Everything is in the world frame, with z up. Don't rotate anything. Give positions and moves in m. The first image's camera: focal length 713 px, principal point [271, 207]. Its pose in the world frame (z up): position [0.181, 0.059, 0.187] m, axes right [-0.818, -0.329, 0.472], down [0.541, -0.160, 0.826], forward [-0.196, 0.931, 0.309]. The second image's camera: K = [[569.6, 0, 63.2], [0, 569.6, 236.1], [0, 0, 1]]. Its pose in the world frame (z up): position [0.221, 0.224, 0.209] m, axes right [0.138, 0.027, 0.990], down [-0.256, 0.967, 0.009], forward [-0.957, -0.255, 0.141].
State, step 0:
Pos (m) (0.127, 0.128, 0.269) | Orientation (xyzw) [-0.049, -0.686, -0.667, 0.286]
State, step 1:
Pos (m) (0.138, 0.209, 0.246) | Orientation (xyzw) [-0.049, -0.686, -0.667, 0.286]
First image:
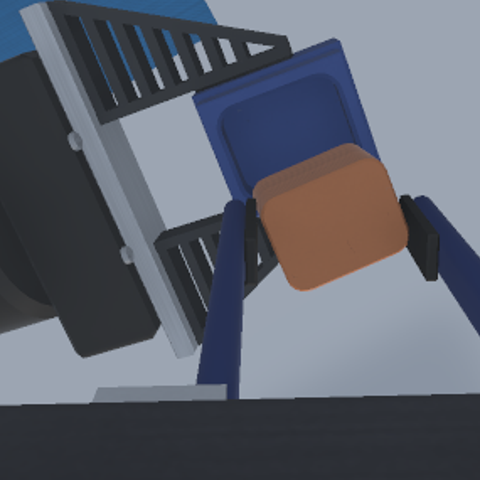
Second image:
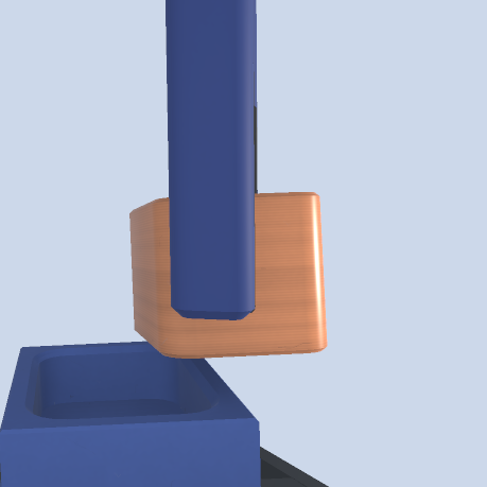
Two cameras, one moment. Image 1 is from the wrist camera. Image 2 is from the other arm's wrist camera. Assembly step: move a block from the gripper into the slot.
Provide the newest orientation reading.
[-0.049, -0.686, -0.667, 0.286]
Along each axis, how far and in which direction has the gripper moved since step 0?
(0.011, 0.081, -0.023)
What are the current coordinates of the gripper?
(0.138, 0.209, 0.246)
